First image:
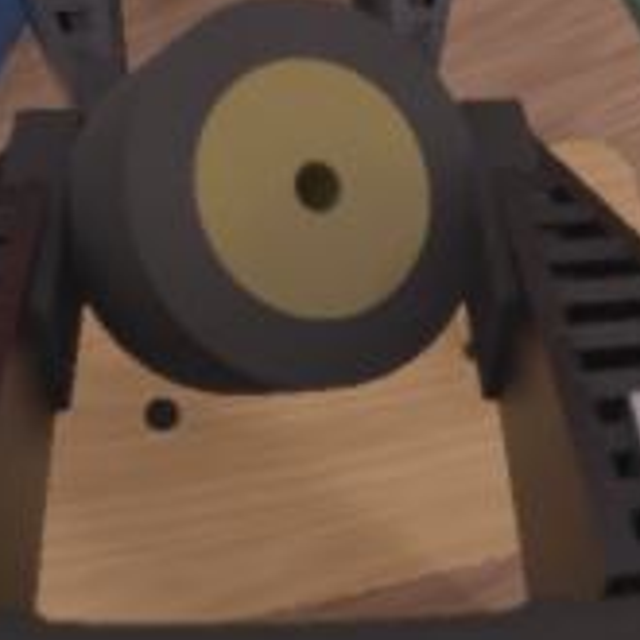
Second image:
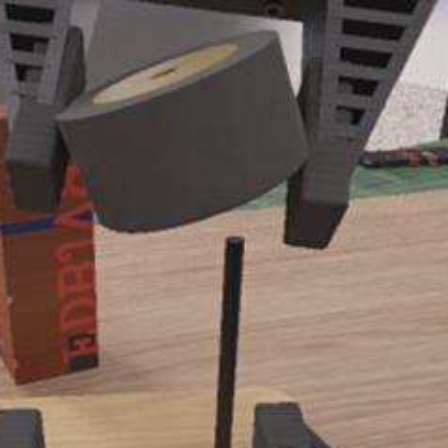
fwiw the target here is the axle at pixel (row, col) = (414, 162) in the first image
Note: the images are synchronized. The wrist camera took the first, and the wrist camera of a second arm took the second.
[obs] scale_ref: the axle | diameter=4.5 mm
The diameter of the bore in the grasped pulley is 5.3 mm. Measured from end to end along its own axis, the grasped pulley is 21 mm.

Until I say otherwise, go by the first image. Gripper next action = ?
Tilt the grasped pulley's tail end 20.1 degrees to the left, pivoting on its leading end. Shift the grasped pulley 7.1 mm to the left and 22.3 mm toward the bottom of the picture. Then slide it straight on.
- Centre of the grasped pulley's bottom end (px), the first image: (230, 219)
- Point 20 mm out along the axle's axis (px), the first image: (165, 413)
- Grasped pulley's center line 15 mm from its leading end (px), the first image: (290, 197)
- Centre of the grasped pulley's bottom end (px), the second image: (201, 184)
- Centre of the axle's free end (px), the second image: (235, 239)
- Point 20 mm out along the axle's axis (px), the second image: (240, 150)
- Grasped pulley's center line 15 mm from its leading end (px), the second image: (175, 106)
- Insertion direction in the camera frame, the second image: [0.00, 0.88, 0.47]
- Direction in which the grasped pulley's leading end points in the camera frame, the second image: [0.34, 0.85, 0.41]
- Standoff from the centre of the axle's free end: 19.6 mm
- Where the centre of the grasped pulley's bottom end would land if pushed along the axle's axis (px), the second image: (198, 280)
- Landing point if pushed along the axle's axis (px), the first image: (219, 245)
